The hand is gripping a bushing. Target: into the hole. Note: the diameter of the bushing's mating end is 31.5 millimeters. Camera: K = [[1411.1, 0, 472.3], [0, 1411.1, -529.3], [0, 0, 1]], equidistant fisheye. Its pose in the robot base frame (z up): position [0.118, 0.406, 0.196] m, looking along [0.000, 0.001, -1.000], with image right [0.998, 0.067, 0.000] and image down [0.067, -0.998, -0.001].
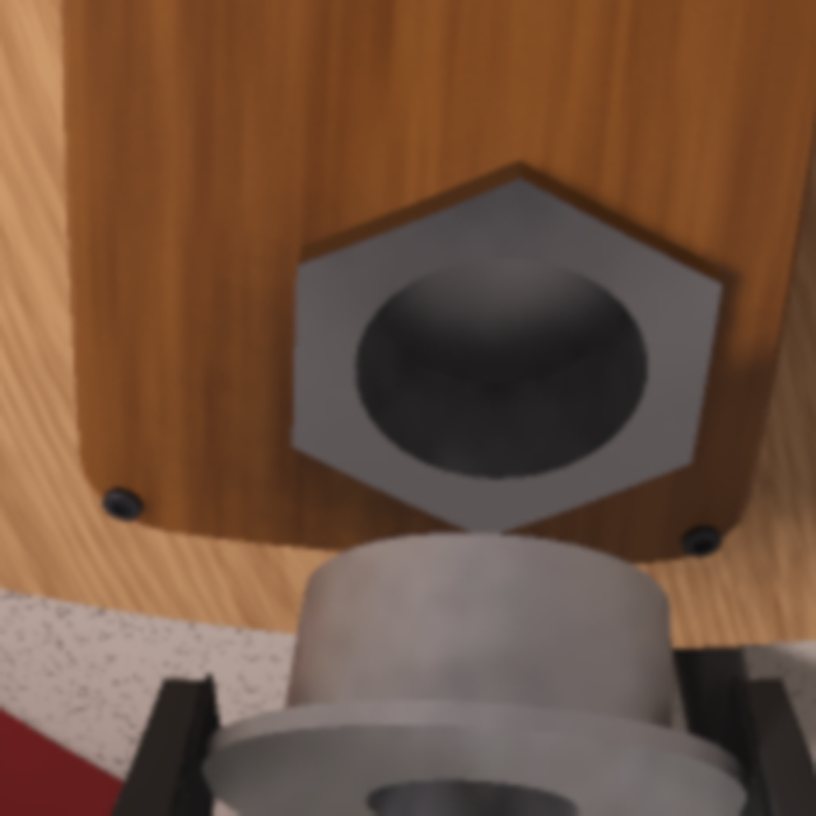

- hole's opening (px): (501, 375)
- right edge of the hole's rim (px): (648, 368)

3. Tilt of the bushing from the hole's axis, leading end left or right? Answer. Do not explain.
right

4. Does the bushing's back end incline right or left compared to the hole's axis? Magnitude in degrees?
4 deg left

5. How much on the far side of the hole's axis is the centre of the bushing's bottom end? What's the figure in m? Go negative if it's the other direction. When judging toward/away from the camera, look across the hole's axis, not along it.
-0.0006

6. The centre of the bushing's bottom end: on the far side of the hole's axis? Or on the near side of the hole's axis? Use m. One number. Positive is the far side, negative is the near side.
-0.0006
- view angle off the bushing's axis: 65 deg

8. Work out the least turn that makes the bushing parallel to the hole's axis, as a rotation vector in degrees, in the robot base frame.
[-18, 2, 0]
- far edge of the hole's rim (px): (503, 479)
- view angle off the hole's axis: 37 deg
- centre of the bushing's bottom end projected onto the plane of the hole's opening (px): (483, 371)

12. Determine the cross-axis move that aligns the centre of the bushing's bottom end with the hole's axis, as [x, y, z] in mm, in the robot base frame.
[2.0, -0.5, 0.0]
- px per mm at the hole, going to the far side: 6.9
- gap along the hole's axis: 0.0387 m
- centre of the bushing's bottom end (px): (486, 612)

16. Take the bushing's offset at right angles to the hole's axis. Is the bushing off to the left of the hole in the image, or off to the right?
It's off to the left.

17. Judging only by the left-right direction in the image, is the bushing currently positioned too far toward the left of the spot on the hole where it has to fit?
Yes
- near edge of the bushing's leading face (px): (479, 533)
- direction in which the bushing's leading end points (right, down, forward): [0.06, -0.31, 0.95]
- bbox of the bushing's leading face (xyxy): [305, 534, 669, 676]

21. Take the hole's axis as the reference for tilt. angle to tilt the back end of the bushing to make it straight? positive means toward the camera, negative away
+18°
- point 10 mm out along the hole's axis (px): (503, 428)
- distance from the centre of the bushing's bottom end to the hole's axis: 0.0021 m
